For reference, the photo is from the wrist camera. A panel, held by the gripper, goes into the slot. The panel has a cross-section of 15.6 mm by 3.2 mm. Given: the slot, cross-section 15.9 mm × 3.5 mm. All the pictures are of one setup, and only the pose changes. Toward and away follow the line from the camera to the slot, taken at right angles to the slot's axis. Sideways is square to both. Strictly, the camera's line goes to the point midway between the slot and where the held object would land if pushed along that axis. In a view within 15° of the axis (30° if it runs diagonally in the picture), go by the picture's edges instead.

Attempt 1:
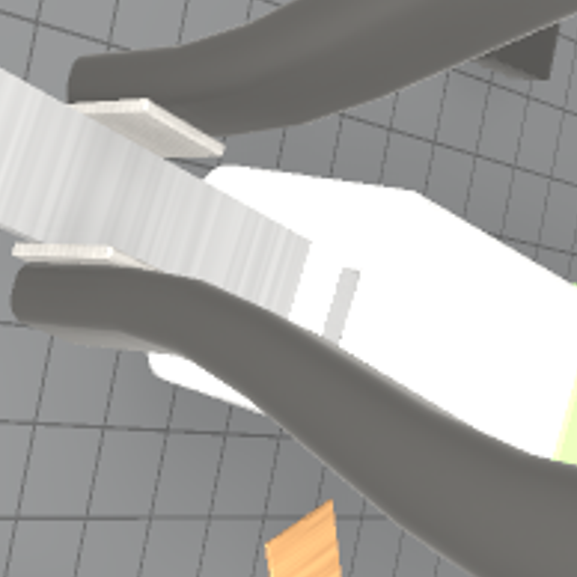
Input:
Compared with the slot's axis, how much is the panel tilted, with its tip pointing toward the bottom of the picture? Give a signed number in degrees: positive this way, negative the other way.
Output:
+2
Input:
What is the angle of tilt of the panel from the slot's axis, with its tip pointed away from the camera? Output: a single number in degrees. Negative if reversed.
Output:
-1
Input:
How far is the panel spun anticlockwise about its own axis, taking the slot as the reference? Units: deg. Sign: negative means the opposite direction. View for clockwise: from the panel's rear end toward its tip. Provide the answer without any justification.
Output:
+2
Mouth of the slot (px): (332, 320)
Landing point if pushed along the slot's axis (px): (347, 322)

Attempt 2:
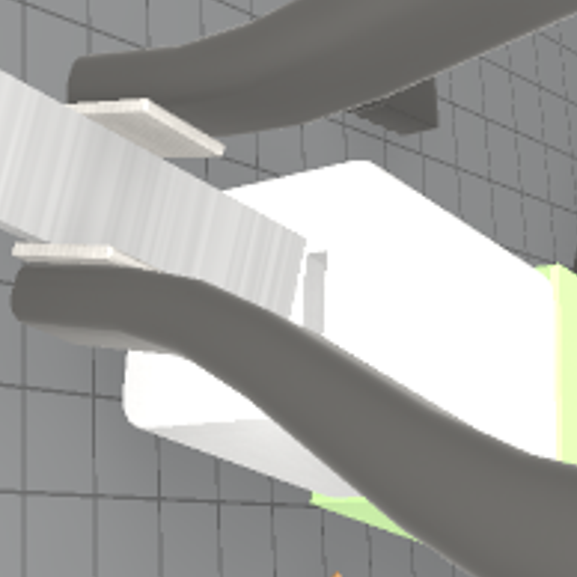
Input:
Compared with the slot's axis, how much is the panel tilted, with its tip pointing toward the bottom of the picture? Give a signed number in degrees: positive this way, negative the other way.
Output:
0
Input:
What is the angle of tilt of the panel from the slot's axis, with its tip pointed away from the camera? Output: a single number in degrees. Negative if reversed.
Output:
0
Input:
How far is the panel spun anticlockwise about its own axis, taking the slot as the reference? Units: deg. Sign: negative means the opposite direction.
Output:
-11
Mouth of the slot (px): (310, 304)
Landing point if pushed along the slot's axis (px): (309, 304)

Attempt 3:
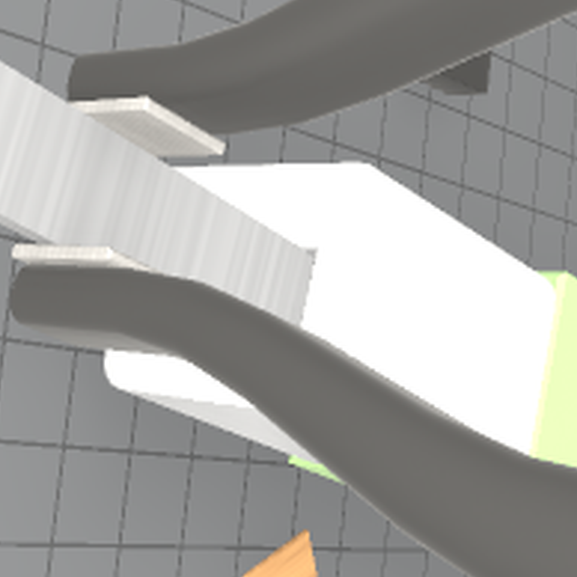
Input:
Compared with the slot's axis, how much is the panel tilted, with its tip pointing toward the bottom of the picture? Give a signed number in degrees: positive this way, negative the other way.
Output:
+2
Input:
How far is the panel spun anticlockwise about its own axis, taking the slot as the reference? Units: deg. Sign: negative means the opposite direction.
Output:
0
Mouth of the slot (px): (292, 301)
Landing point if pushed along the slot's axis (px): (301, 313)

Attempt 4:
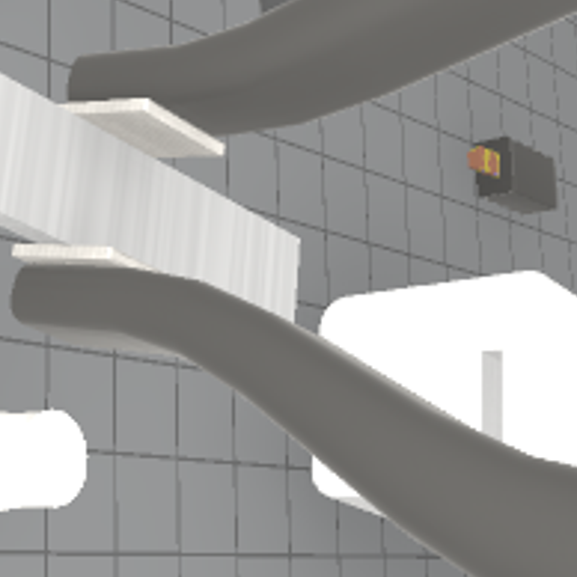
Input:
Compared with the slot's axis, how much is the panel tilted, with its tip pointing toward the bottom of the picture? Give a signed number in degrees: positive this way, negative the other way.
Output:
0
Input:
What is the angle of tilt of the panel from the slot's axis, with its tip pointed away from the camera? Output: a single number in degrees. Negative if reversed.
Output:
0
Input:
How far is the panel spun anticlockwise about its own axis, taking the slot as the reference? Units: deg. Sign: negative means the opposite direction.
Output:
0
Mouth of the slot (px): (489, 397)
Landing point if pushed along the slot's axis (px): (488, 397)

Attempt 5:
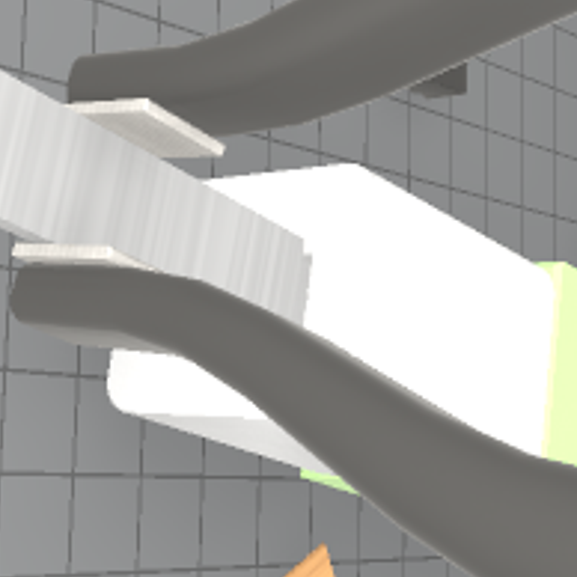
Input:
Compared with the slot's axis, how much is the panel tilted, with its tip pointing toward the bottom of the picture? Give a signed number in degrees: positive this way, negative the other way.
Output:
+2
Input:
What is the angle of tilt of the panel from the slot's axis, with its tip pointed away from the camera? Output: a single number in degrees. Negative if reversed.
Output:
0
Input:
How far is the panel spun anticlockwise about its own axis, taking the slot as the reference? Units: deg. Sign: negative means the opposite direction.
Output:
-1
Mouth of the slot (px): (291, 308)
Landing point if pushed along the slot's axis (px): (301, 300)

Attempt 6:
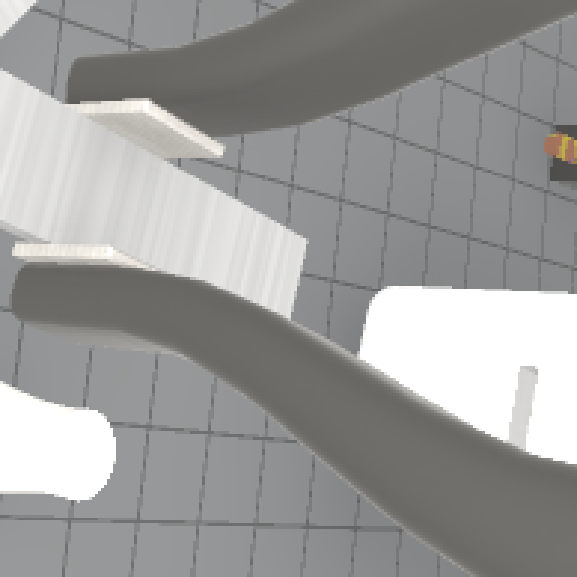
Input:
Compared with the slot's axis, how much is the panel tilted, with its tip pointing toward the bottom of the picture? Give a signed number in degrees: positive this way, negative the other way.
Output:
0
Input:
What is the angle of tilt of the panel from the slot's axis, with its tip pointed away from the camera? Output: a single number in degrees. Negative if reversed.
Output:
0
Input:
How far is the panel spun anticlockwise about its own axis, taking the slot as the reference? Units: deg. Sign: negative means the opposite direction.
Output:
0
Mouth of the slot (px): (519, 411)
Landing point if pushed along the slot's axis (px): (519, 411)

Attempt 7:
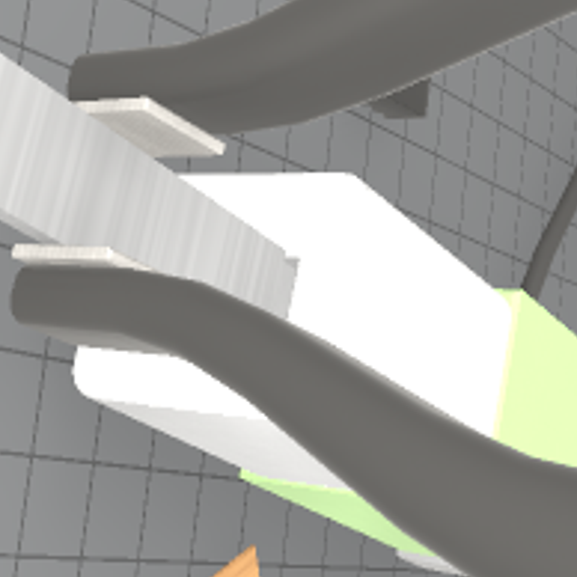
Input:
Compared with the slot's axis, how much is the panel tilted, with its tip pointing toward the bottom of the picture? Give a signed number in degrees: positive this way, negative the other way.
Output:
0
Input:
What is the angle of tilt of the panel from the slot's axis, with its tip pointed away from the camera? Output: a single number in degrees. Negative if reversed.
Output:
0
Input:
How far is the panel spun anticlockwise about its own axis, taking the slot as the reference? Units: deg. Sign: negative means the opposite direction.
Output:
0
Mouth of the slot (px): (274, 310)
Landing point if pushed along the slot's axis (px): (274, 309)

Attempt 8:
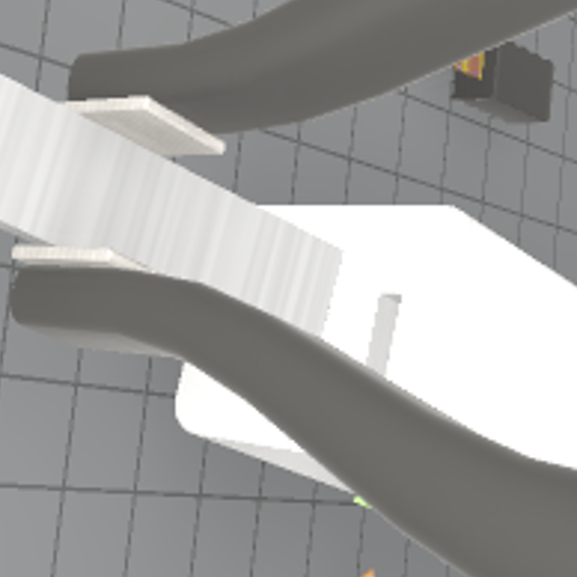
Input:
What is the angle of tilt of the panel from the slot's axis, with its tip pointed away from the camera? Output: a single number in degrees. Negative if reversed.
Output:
-12
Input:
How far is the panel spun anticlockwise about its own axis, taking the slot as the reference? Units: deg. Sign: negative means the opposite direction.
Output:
-1
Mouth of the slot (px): (376, 348)
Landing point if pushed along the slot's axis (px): (371, 332)
